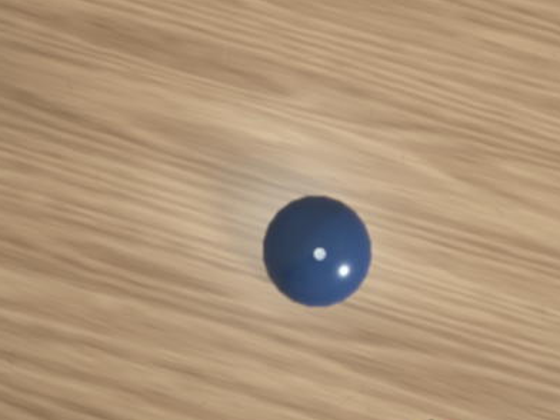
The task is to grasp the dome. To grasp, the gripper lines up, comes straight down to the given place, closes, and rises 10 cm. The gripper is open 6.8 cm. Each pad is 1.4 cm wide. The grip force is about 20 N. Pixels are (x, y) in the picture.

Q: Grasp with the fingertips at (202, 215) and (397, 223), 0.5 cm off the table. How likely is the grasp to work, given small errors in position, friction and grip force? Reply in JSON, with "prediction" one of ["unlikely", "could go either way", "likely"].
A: {"prediction": "could go either way"}
